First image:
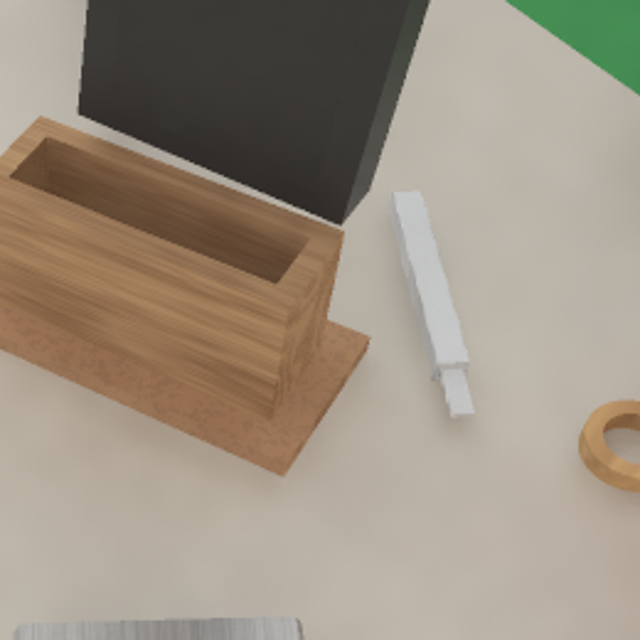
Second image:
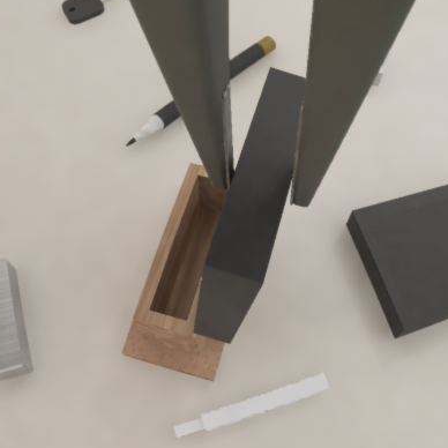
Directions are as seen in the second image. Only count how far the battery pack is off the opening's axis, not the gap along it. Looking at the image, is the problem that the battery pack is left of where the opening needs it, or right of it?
It's right of it.
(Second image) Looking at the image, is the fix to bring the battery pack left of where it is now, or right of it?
The fix is to bring it left.
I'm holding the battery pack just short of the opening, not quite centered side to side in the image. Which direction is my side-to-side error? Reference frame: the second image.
Rightward.
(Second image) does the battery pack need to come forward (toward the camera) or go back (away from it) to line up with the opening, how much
back, 10 mm
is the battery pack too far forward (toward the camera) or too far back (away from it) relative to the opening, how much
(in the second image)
too far forward, 10 mm
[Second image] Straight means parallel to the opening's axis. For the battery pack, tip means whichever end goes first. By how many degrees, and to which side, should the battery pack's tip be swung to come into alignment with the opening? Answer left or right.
5 degrees, right
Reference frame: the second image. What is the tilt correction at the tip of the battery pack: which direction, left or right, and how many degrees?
Right, 5°
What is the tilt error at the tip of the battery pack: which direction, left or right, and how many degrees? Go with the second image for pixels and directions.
Left, 5°
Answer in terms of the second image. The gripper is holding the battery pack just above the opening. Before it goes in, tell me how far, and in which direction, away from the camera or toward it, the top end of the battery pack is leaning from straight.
5 degrees, toward the camera
